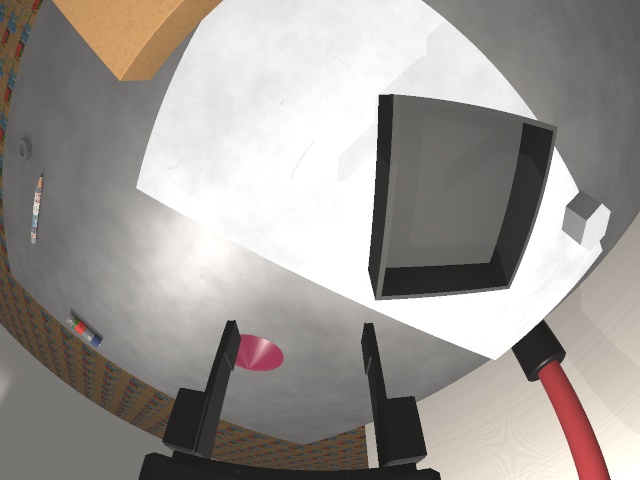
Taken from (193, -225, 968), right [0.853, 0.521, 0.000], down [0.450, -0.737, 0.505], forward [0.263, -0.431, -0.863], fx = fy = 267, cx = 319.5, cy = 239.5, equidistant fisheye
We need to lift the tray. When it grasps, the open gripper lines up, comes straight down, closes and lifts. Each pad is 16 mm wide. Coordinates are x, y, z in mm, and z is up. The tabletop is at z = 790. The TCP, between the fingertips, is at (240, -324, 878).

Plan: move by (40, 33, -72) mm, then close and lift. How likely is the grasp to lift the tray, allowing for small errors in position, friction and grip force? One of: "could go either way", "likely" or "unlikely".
likely

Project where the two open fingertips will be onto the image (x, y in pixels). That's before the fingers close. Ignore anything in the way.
(331, 247) and (418, 247)

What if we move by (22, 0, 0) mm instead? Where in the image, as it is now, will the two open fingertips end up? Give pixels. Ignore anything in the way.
(275, 344) and (393, 343)

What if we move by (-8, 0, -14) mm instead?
(231, 306) and (348, 309)

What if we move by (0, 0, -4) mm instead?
(240, 323) and (361, 326)

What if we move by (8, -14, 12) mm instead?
(239, 364) and (360, 367)
